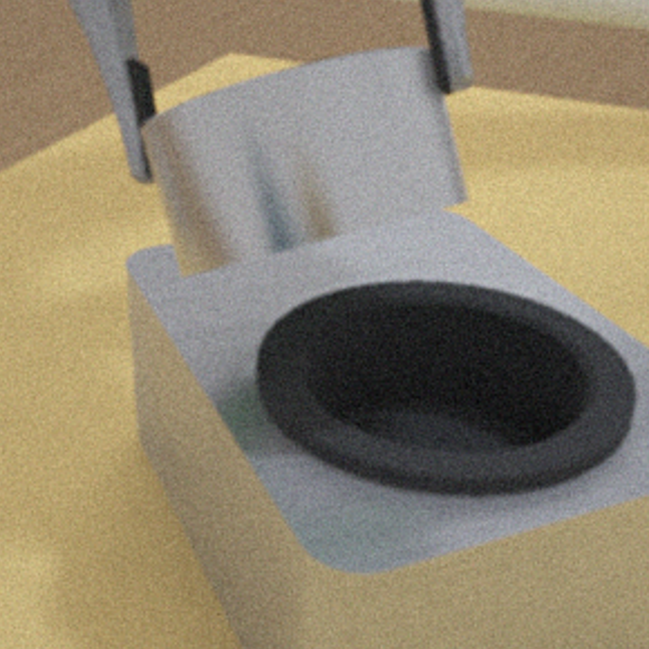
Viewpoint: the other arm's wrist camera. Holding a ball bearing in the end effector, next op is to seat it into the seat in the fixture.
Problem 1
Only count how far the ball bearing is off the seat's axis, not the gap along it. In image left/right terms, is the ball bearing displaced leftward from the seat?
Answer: Yes

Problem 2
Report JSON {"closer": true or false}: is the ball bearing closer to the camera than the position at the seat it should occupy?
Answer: {"closer": false}

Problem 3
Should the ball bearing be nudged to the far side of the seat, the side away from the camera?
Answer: No

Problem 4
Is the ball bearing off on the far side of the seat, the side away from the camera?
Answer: Yes

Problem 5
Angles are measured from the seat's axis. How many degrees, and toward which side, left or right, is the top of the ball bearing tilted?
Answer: 19 degrees, left

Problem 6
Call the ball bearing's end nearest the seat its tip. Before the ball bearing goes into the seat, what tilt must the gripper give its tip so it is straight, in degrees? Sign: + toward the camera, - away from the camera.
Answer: -22°

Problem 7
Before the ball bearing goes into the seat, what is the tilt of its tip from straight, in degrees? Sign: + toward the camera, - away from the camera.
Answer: +22°
